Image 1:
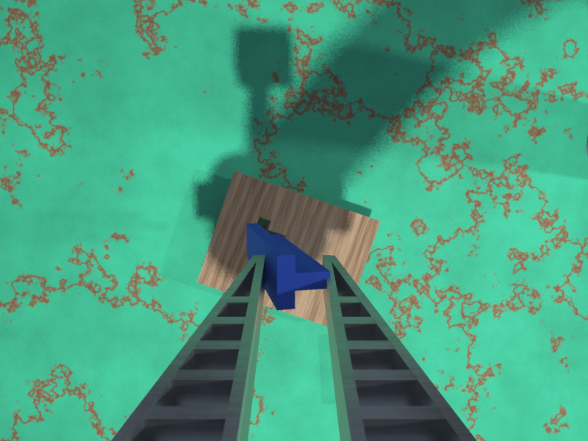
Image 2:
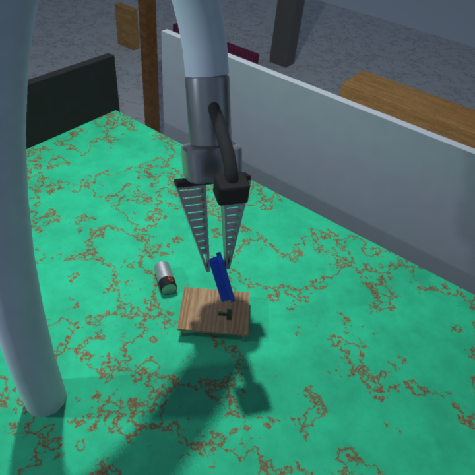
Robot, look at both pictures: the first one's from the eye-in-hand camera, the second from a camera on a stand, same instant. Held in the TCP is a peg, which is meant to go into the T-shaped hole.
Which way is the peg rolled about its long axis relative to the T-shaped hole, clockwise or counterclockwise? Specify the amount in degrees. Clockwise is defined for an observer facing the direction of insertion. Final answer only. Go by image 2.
Counterclockwise, 19°
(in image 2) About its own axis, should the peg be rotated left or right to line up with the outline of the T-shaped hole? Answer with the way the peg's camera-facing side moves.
Left
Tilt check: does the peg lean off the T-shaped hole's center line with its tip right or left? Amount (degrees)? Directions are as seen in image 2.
Right, 15°
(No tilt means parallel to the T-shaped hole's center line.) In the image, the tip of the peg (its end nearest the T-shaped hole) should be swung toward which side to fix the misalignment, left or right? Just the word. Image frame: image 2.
left
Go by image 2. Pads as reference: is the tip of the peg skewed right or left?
Right
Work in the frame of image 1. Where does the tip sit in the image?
(263, 239)
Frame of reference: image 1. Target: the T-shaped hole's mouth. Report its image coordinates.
(268, 236)
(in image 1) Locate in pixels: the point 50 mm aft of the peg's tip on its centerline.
(282, 259)
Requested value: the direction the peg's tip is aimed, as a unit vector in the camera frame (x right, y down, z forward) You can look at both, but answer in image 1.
[-0.25, -0.12, 0.96]
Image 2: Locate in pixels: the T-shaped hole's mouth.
(225, 313)
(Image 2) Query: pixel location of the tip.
(227, 298)
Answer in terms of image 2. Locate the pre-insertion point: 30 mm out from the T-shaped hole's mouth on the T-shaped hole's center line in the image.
(226, 300)
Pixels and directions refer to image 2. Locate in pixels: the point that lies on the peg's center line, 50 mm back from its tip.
(220, 275)
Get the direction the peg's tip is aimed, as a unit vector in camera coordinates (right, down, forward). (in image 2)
[0.17, 0.72, 0.67]
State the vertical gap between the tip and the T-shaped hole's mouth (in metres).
0.036 m
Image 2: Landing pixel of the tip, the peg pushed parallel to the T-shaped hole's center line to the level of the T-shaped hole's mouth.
(225, 314)
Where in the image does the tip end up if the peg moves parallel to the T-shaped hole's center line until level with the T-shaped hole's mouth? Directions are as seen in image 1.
(268, 234)
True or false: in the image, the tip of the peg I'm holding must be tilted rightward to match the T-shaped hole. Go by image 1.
True
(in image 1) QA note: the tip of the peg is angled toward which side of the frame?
Left
